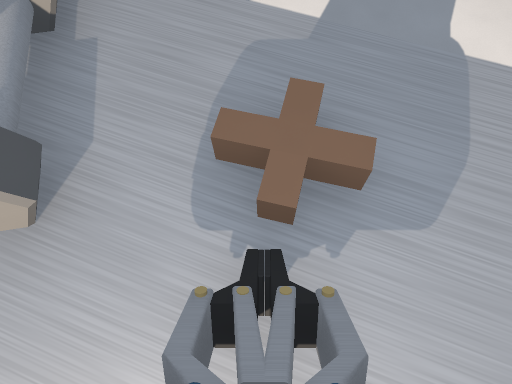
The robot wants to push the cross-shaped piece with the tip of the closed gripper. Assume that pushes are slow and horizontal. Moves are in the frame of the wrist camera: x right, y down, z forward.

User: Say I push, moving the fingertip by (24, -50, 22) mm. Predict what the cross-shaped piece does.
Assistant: It slides, and turns counterclockwise by about 25° (seen from above).
